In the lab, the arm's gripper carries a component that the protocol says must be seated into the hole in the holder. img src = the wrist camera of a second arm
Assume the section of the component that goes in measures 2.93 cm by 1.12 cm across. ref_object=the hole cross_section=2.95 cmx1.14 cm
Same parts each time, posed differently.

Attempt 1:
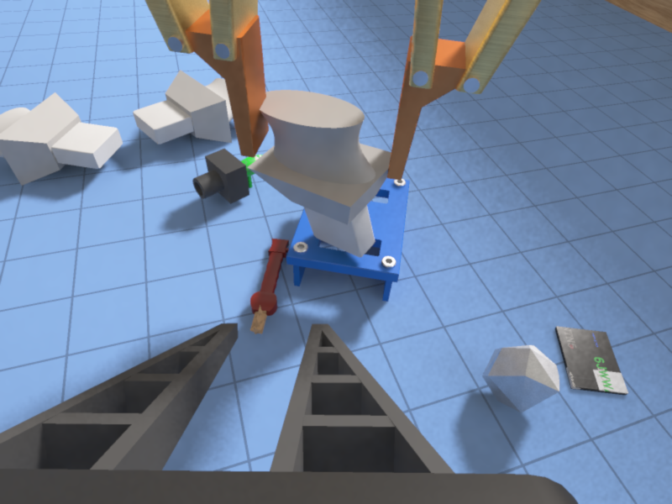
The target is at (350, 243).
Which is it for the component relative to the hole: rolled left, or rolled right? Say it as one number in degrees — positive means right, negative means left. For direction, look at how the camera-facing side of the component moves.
-29

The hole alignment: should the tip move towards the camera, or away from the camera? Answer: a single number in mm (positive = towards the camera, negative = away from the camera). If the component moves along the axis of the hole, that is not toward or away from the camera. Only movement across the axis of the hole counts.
-2
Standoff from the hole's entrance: 4 mm

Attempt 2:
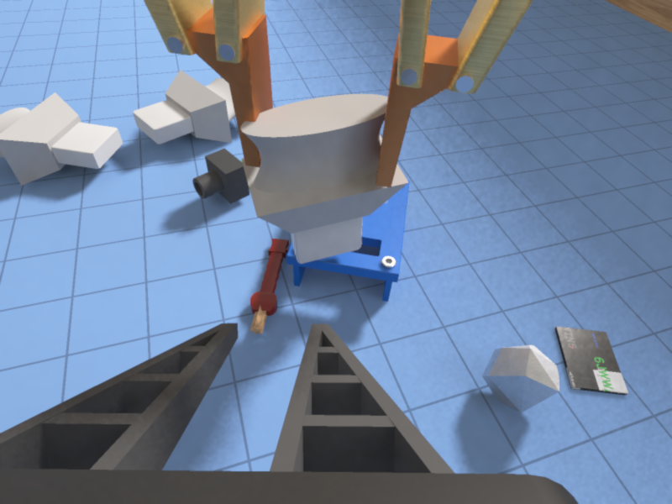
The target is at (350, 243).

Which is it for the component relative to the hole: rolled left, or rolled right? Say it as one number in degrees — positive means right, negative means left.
28

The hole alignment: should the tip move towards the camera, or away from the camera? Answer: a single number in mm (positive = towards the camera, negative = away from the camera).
-11
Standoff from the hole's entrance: 7 mm

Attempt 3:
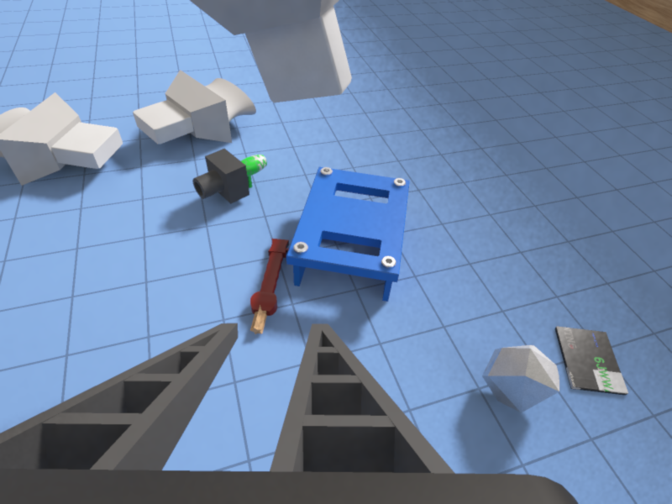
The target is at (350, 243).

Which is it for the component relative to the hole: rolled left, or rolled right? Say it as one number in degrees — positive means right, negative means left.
-10

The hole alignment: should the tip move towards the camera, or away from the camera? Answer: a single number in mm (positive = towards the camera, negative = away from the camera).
4
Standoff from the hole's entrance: 73 mm

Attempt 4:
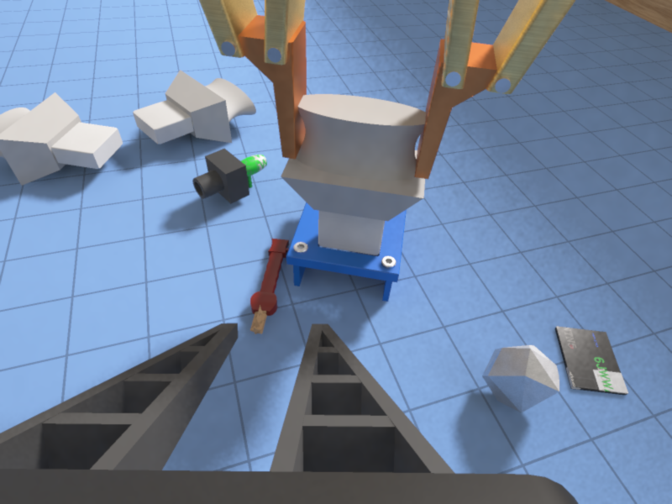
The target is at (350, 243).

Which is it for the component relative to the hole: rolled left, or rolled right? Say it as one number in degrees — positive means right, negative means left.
0

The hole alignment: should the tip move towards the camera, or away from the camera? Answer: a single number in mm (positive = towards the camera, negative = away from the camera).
0
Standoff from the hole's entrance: 0 mm

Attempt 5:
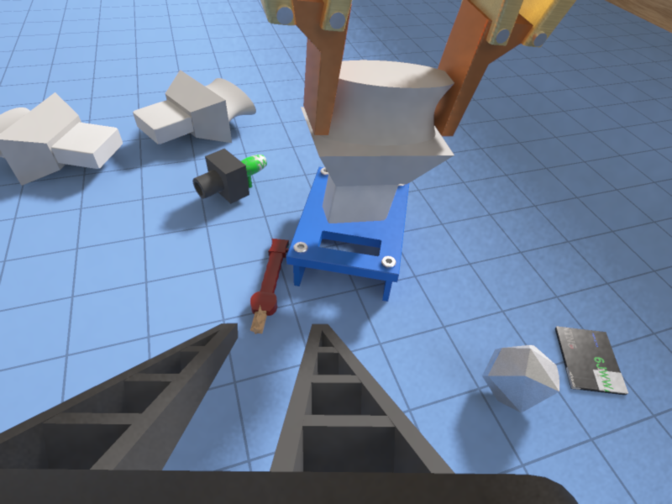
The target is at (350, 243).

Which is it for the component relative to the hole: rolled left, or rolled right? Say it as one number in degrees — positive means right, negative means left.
25

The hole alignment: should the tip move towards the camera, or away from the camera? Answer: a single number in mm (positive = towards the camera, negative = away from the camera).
8
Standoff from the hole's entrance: 12 mm

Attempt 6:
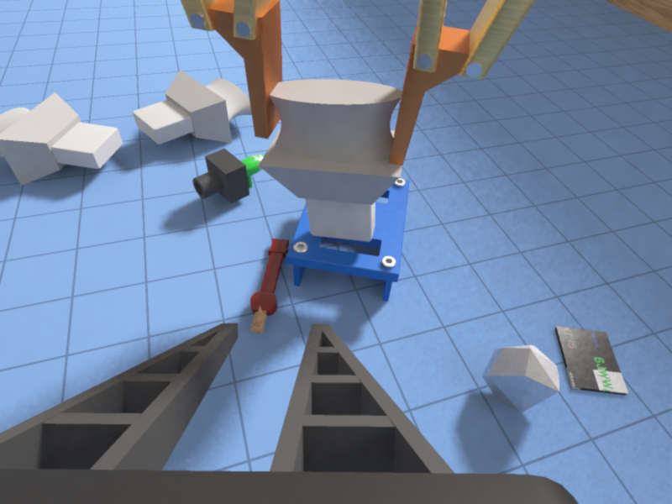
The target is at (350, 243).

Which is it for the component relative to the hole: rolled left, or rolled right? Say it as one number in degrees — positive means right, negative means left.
-3

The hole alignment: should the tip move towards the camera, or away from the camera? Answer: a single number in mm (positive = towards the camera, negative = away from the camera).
3
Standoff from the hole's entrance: 5 mm

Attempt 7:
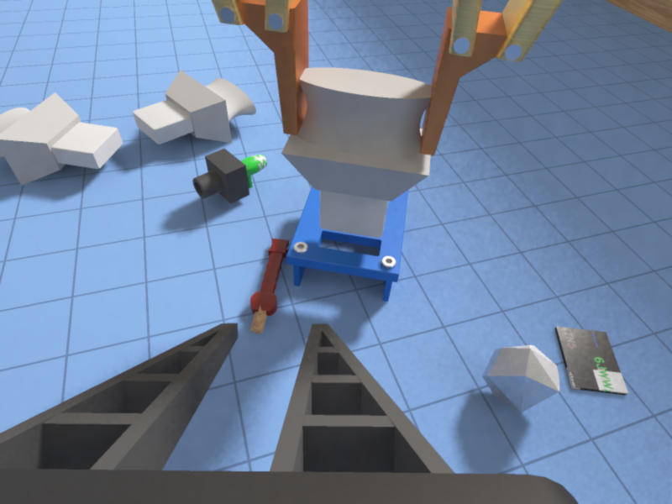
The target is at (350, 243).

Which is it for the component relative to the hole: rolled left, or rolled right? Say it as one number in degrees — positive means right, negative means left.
0

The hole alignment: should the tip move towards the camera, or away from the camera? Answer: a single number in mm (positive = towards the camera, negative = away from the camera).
2
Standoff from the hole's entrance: 9 mm

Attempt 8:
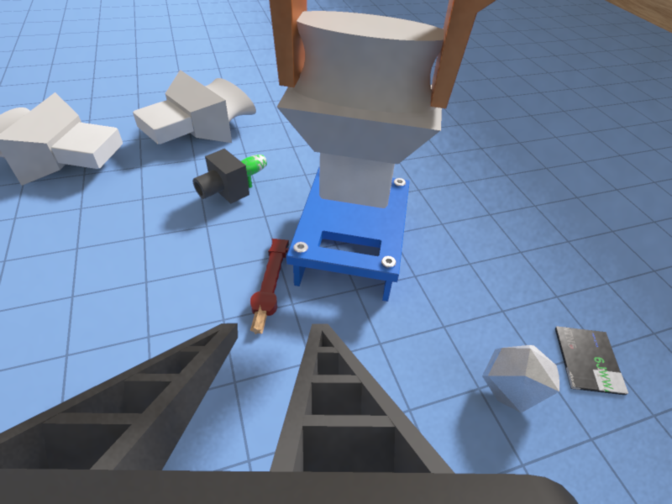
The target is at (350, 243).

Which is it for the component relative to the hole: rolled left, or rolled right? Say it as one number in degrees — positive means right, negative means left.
0

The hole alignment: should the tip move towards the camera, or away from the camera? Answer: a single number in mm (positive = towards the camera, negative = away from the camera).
0
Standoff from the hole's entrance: 29 mm
